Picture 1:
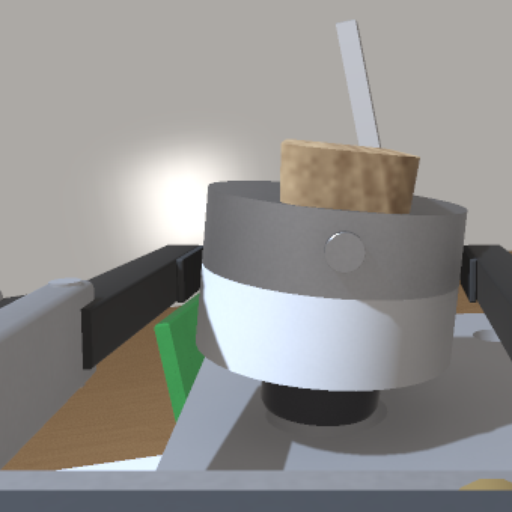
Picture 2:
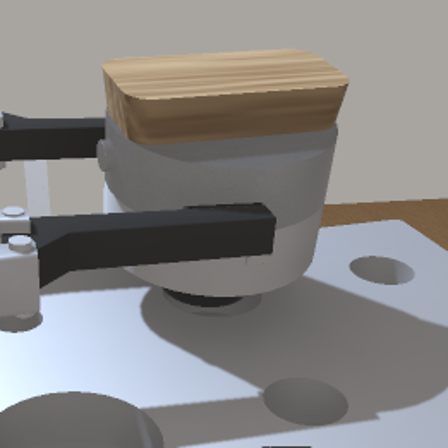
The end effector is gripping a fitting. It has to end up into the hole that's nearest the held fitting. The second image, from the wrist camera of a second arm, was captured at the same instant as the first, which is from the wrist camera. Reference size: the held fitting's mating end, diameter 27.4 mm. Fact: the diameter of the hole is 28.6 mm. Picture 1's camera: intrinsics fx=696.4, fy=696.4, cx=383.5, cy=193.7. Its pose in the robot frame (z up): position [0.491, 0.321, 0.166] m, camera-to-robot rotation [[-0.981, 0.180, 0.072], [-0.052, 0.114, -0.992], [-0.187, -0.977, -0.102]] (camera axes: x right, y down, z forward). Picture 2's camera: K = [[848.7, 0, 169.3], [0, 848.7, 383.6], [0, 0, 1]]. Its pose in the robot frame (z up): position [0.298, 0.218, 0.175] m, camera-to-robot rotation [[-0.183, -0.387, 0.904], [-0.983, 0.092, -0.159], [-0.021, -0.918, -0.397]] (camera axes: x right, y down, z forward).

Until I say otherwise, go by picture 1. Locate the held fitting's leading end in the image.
(319, 402)
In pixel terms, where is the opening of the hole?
(327, 411)
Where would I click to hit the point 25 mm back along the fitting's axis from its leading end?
(329, 297)
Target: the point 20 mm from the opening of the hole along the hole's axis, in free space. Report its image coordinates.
(326, 327)
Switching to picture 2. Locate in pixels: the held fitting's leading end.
(204, 281)
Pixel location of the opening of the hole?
(212, 292)
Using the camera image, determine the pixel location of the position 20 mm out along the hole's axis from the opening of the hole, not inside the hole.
(217, 227)
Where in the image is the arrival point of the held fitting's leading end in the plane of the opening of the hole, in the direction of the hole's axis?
(203, 290)
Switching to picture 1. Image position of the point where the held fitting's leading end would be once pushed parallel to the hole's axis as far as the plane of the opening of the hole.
(319, 414)
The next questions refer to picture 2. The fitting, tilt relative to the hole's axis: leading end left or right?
Left
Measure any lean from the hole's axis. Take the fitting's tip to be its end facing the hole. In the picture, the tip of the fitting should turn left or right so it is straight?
right
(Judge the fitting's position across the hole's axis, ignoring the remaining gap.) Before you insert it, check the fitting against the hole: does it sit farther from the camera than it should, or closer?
Farther
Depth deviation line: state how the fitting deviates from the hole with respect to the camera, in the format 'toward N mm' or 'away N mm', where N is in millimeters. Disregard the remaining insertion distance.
away 0.8 mm
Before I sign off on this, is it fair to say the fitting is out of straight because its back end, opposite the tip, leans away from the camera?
No
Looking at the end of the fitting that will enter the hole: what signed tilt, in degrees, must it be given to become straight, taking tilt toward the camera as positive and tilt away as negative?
6°
